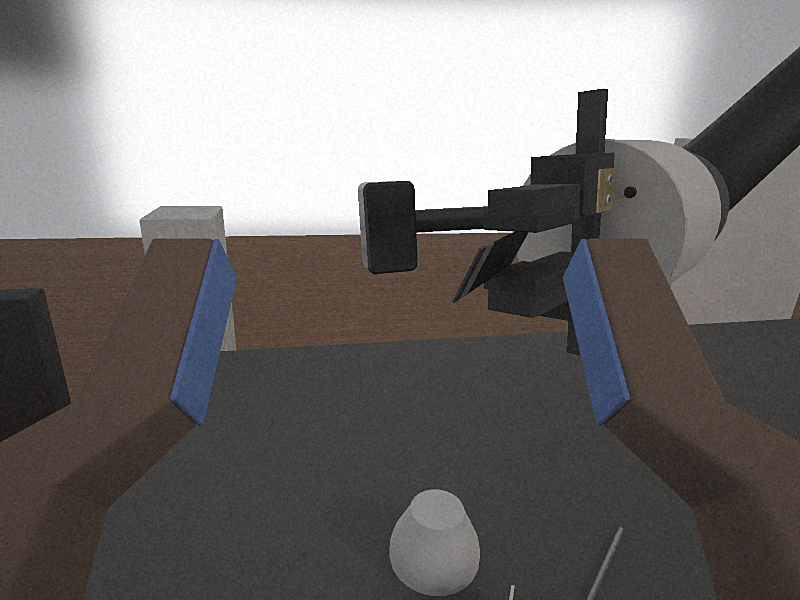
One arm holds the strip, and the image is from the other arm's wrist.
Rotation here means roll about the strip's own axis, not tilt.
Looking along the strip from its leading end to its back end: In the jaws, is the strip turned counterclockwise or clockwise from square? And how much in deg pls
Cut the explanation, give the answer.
29° clockwise

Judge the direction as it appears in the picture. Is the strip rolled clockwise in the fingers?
yes

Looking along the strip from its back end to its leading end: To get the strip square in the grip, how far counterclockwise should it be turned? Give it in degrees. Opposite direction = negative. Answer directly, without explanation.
-29

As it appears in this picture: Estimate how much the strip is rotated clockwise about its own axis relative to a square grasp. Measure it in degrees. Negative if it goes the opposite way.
29
